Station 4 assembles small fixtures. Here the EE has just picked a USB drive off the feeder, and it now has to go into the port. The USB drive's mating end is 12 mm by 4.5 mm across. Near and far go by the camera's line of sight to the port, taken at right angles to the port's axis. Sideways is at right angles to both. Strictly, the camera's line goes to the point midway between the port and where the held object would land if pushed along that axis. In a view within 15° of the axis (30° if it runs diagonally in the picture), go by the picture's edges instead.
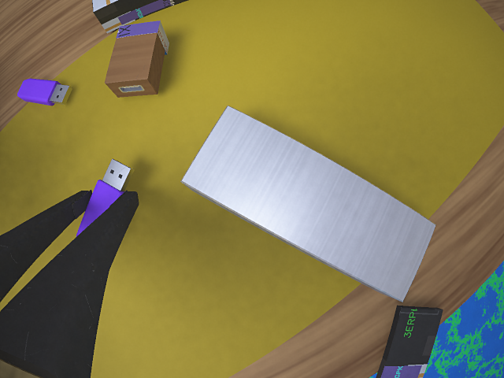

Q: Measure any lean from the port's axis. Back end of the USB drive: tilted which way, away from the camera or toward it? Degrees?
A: Away from the camera, 16°
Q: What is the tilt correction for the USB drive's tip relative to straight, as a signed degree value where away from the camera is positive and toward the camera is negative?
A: +16°
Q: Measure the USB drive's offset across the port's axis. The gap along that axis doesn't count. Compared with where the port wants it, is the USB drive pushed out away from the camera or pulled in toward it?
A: Pulled in
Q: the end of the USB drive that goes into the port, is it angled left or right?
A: right
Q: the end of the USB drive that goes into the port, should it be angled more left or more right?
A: left
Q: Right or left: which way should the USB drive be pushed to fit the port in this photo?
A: It should be pushed to the left.
